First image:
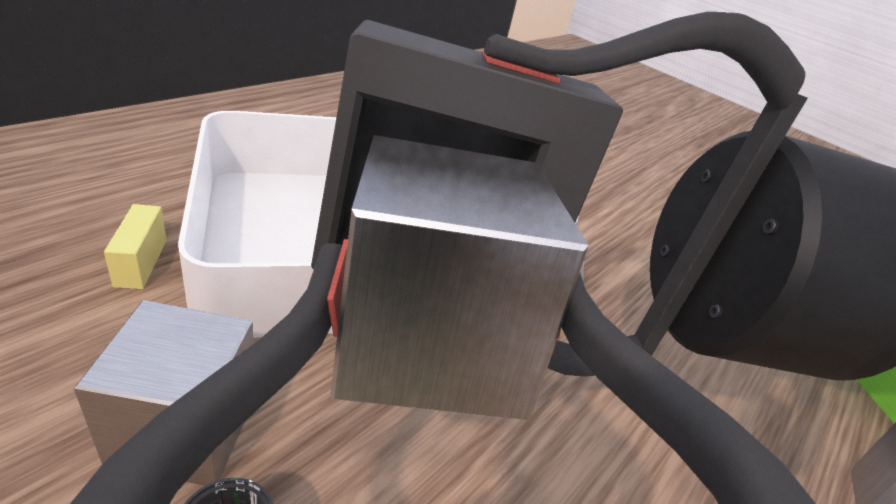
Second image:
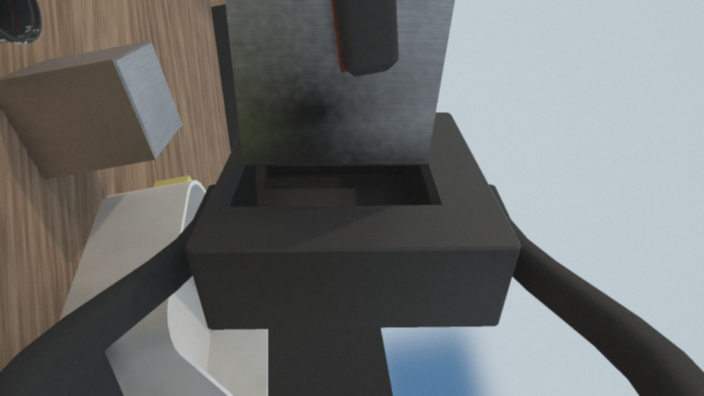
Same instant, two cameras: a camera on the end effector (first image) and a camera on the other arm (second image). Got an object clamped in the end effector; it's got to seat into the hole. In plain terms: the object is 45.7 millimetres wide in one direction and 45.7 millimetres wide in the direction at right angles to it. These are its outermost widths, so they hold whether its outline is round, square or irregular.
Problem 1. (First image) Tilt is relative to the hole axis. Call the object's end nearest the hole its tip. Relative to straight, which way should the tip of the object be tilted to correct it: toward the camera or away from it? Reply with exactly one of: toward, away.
toward

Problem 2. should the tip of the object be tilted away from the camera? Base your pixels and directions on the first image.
no

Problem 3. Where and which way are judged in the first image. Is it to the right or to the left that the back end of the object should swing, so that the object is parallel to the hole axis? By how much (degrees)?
left, 1°

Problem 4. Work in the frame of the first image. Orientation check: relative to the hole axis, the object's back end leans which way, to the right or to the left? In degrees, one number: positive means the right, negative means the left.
1

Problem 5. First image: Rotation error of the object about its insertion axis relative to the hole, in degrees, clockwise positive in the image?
-5

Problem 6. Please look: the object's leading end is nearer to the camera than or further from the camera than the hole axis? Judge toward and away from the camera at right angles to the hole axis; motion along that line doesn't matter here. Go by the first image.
further

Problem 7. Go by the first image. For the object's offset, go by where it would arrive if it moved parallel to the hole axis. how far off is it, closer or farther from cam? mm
farther, 1 mm

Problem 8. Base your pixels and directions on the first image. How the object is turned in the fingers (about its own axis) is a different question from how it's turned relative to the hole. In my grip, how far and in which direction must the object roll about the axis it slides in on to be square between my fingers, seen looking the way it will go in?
10° counterclockwise

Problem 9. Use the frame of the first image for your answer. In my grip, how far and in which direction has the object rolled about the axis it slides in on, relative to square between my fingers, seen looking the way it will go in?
10° clockwise

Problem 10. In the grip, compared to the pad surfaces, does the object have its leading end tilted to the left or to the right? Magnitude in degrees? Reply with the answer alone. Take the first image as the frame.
left, 3°

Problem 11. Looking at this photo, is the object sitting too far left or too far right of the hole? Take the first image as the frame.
It's sitting too far right.

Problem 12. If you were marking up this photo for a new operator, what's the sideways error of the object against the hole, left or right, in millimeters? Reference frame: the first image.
Right, 3 mm
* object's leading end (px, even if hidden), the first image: (442, 222)
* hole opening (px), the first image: (431, 206)
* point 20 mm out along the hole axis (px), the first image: (431, 236)
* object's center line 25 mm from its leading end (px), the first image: (445, 262)
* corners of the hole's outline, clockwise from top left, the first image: (362, 99), (542, 147), (488, 294), (331, 260)
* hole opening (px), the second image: (332, 153)
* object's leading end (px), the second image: (332, 128)
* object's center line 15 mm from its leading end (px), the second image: (333, 78)
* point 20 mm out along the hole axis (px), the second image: (330, 91)
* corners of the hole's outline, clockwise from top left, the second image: (260, 119), (407, 118), (433, 200), (226, 202)
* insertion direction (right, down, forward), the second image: [0.00, 0.83, 0.56]
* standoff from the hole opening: 10 mm
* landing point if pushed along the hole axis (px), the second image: (332, 158)
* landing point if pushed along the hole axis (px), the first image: (441, 208)

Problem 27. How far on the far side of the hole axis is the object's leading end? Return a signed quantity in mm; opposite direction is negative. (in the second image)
-3

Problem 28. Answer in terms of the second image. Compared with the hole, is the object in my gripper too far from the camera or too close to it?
It's too close to the camera.

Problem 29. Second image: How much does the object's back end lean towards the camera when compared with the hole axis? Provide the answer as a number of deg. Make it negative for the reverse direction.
0

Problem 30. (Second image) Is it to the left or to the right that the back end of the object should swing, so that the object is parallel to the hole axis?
left

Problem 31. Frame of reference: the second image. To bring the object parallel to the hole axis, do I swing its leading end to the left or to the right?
right
